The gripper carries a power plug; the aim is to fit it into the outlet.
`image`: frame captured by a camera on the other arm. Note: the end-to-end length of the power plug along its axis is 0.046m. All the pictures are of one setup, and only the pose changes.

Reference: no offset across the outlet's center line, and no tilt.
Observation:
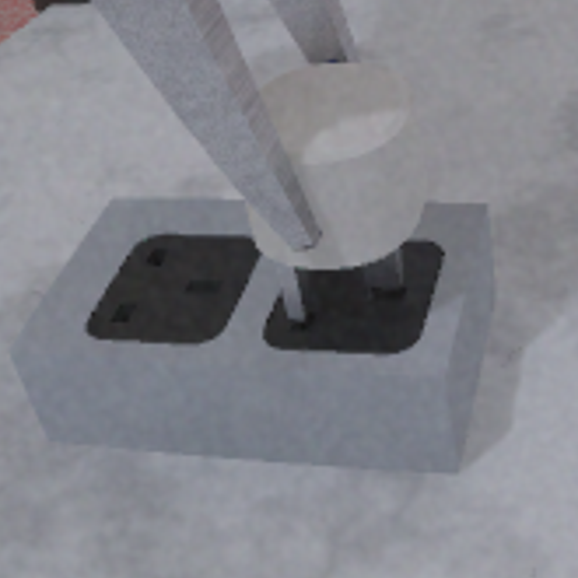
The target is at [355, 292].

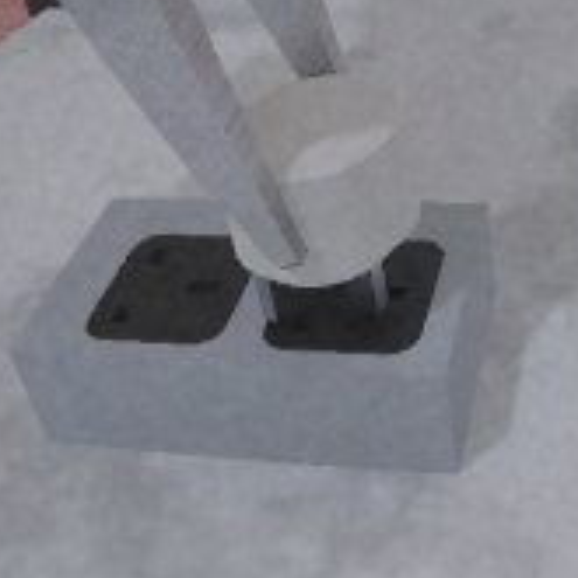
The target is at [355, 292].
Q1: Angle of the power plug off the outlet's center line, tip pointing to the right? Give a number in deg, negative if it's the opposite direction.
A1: 0
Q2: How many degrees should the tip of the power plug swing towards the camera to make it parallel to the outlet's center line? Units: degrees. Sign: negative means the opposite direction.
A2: 0
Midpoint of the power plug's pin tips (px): [342, 297]
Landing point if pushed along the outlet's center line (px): [342, 301]

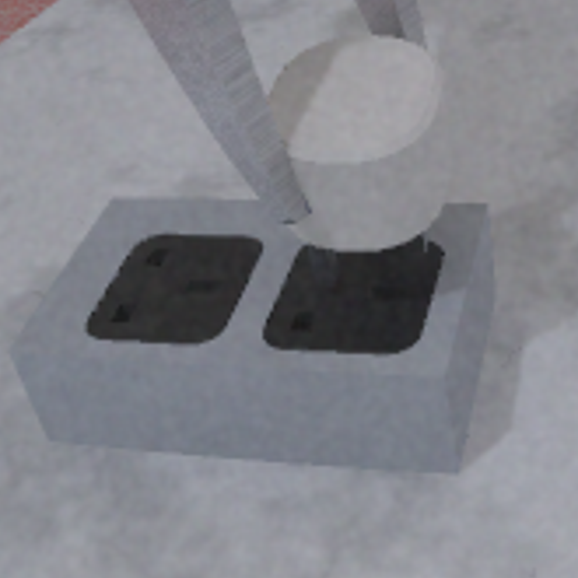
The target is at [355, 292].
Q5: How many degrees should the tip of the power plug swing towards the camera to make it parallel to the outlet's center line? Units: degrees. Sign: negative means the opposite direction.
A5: 10
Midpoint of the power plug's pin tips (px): [377, 245]
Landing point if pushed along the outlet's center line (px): [380, 262]

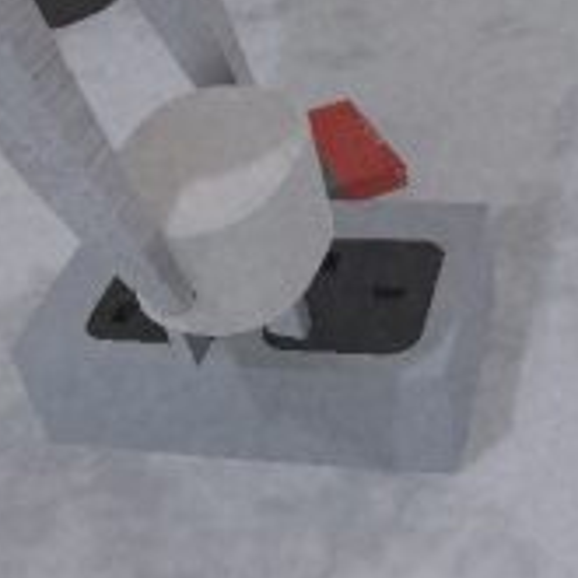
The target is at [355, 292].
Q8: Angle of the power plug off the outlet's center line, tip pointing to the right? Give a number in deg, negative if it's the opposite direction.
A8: 3
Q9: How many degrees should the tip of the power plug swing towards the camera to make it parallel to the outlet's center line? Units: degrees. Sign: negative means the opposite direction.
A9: 7
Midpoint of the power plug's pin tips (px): [259, 324]
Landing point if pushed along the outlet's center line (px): [271, 370]

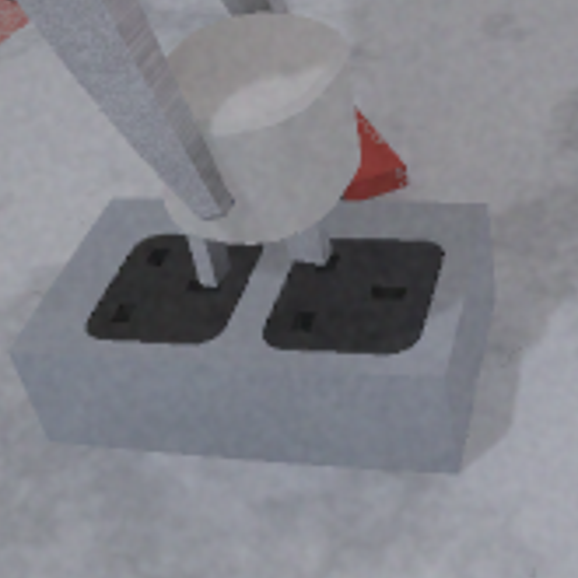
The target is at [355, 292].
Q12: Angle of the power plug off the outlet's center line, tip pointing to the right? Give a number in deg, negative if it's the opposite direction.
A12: -1
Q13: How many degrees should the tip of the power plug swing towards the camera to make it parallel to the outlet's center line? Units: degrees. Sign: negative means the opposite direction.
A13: 5
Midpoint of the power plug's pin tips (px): [279, 251]
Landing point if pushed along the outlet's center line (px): [296, 328]

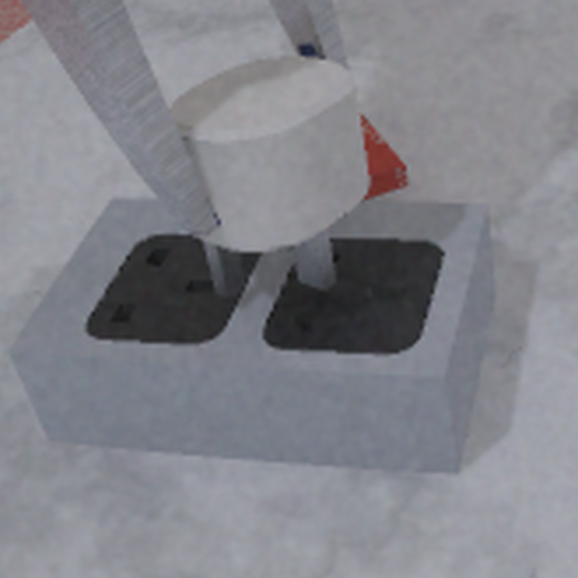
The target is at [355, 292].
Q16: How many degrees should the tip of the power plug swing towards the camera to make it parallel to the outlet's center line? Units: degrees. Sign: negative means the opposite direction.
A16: -5
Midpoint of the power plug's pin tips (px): [293, 276]
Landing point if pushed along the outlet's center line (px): [296, 291]

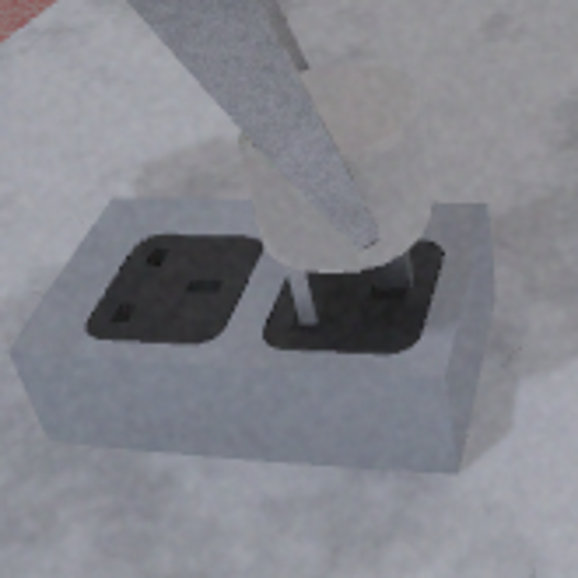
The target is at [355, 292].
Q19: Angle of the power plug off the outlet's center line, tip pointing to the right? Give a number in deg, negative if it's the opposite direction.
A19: 1
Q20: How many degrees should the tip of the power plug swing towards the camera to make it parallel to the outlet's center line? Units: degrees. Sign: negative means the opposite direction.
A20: 1
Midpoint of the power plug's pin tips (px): [362, 284]
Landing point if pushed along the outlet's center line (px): [363, 291]

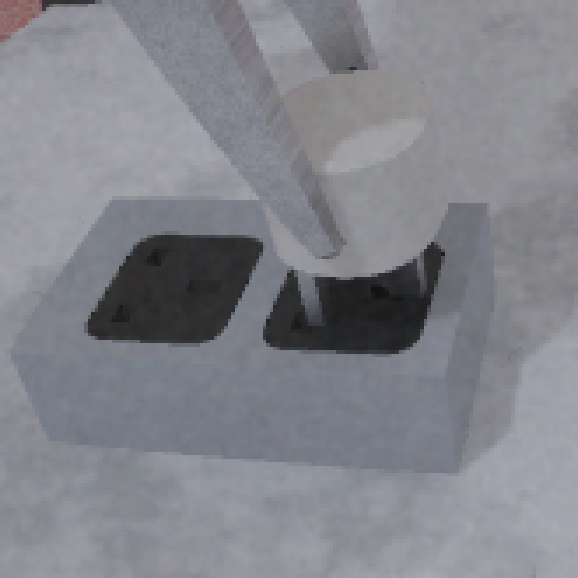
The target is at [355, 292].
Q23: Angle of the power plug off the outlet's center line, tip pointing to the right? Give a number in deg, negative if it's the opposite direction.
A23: 2
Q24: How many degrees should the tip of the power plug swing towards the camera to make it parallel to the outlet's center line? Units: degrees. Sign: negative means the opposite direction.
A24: -1
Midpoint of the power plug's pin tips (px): [377, 290]
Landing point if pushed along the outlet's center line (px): [377, 292]
